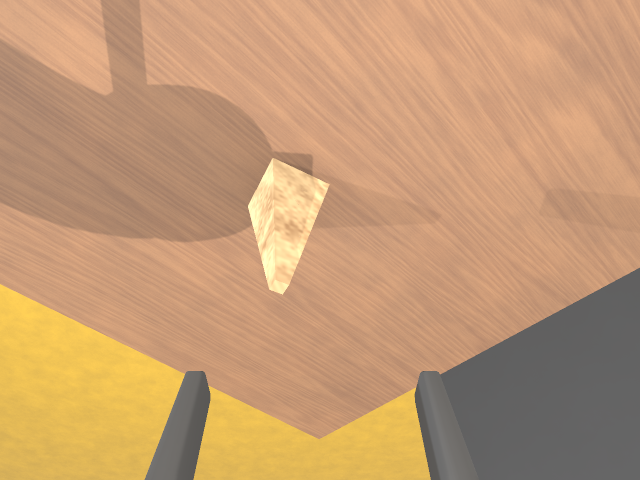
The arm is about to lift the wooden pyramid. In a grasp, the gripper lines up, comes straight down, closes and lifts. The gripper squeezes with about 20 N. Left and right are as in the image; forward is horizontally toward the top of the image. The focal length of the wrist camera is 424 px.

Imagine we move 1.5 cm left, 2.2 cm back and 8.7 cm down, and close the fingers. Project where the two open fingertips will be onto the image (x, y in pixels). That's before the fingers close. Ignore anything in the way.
(219, 256) and (347, 256)

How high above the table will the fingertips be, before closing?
5.7 cm

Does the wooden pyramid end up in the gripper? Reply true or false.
true

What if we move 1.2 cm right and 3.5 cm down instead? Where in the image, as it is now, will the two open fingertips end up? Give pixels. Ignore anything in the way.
(260, 300) and (432, 300)

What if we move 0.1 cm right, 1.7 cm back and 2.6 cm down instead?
(233, 349) and (401, 349)

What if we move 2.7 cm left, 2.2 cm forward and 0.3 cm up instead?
(88, 343) and (328, 344)

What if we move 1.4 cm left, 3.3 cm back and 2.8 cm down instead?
(199, 370) and (356, 370)

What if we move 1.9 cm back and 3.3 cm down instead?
(232, 339) and (394, 339)

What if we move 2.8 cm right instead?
(302, 383) and (510, 383)
